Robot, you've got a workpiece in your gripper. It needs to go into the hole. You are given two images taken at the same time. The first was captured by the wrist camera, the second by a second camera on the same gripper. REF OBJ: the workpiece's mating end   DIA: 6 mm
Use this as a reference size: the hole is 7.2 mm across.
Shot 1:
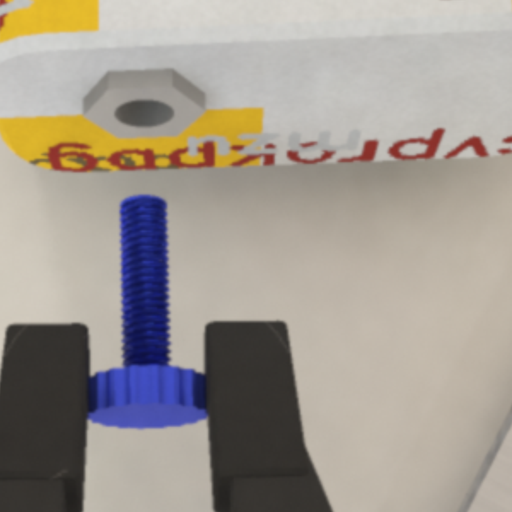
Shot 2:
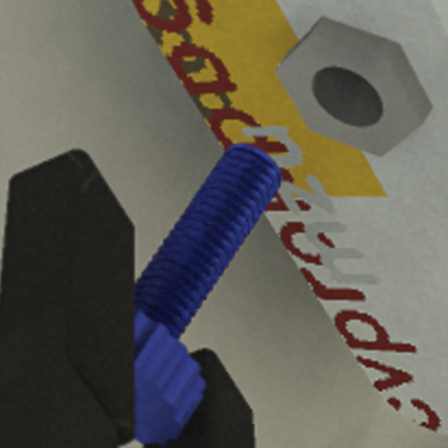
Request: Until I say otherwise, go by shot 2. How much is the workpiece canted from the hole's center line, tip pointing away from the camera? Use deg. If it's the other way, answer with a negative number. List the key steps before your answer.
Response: Tip at (254,166)
20 mm back along its center line: (143,331)
If it were straight, that would be at (142,330)
The difference has a component of 0.5 px further from the camera
At about 5.43 px/mm, that's 0.5 / 5.43 = 0.1 mm
Its back end leans asin(0.1 / 20) = 0° that way
Answer: 0

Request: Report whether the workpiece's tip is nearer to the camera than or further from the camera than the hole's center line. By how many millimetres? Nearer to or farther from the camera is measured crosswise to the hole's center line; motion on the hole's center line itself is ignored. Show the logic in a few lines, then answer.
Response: Shot 2: tip at (254,166), hole at (347,97)
Shot 1: tip at (143,203), hole at (144,113)
Let g be the gap along the axis, d the offset away from shot 2's camera, and s the offset to the right in shot 2
s ≈ -3.4 mm
In shot 2 it looks 9.5 mm out along the axis: 0.79 g + 0.61 d + 0.01 s = 9.5
In shot 1 it looks -0.3 mm across the axis (right is positive): 0.67 d + 0.74 s = -0.3
Solving: g = 9.5 mm, d = 3.3 mm
Answer: Further, 3.3 mm

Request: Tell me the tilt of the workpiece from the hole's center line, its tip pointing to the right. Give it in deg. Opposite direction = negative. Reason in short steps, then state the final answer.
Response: Tip at (254,166)
20 mm back along its center line: (143,331)
If it were straight, that would be at (142,330)
The difference has a component of 1.5 px to the right
At about 11.88 px/mm, that's 1.5 / 11.88 = 0.1 mm
Its back end leans asin(0.1 / 20) = 0° that way
Answer: 0

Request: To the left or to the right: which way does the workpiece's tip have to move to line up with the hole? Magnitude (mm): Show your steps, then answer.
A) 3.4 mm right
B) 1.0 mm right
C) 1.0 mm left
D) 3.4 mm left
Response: Tip at (254,166), hole at (347,97)
Gap along the axis ≈ 9.4 mm
Pushed straight in, it lands at (303,95)
Its miss has a component of 37.6 px to the left
Scale that way ≈ 10.96 px/mm
Offset = 37.6 / 10.96 = 3.4 mm
Answer: A

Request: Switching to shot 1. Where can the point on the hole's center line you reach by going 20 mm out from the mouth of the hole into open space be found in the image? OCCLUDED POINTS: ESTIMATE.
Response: (146,272)

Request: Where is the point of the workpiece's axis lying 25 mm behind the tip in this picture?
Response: (147,403)

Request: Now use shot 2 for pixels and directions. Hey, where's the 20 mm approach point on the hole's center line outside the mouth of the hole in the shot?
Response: (241,255)

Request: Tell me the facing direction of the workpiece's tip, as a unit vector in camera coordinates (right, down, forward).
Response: [0.50, -0.75, 0.44]

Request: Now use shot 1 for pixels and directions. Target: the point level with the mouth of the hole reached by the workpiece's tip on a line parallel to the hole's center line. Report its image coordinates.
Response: (142,131)

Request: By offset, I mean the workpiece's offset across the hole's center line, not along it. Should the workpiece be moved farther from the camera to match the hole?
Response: No
